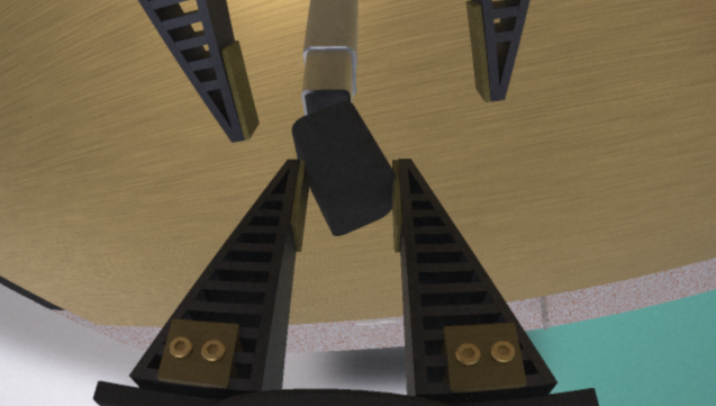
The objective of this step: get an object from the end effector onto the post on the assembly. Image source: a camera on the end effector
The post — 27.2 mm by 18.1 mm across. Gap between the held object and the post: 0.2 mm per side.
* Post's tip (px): (327, 113)
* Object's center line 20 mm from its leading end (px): (348, 180)
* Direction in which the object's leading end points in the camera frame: [-0.44, -0.74, 0.50]
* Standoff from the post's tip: 1.4 cm
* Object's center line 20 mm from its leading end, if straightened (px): (322, 184)
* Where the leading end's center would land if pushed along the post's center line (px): (327, 106)
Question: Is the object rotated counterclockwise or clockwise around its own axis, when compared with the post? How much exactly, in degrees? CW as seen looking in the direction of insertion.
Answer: 0°
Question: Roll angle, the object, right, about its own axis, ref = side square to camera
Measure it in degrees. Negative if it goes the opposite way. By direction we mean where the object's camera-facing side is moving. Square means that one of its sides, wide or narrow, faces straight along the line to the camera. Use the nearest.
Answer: 12
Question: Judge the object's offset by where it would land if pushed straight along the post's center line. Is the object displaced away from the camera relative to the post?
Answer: No
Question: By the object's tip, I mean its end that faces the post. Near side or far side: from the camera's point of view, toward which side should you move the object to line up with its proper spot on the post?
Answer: Far side
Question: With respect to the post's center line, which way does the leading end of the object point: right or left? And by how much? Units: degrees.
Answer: 26° left
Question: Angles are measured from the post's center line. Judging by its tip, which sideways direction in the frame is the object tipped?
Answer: Left
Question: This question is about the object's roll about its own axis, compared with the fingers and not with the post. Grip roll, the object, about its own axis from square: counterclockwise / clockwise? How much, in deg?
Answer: 1° clockwise
